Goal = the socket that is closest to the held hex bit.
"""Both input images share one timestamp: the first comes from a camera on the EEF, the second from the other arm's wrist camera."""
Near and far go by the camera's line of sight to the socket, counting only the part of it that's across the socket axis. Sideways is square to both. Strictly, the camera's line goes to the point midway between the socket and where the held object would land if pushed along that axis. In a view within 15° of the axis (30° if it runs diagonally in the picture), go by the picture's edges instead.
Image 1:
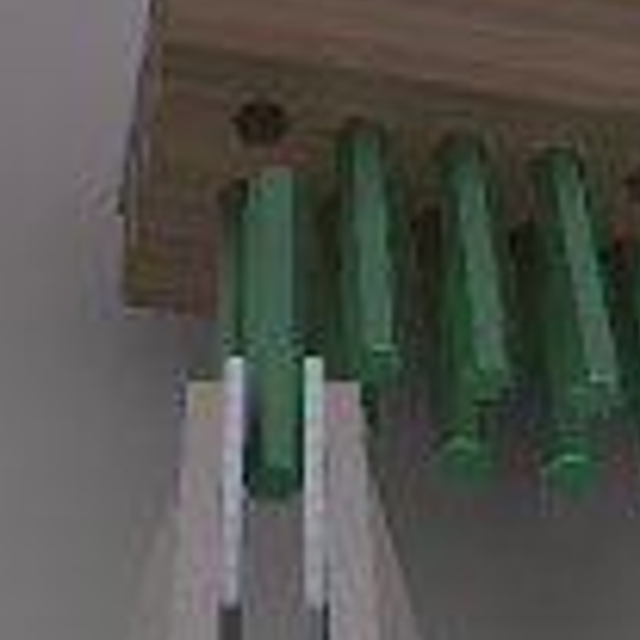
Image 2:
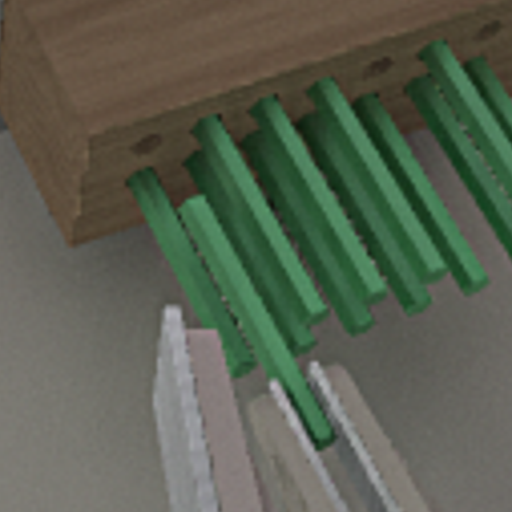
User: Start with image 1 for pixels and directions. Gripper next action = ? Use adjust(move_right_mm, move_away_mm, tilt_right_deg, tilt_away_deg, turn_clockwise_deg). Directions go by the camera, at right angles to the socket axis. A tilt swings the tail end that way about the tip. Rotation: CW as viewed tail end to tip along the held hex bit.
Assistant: adjust(-1.1, 1.2, 0, 0, 0)
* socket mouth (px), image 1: [261, 123]
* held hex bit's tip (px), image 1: [274, 184]
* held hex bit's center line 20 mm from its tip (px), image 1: [274, 326]
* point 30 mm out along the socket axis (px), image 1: [259, 325]
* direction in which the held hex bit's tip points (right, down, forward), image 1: [0.00, -0.63, 0.78]
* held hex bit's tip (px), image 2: [191, 203]
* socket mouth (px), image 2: [148, 144]
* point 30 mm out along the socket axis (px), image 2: [244, 320]
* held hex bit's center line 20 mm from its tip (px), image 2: [257, 324]
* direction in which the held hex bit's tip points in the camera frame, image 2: [-0.36, -0.82, 0.44]
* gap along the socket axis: 12 mm
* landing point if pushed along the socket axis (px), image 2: [155, 136]
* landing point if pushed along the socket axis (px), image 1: [274, 112]
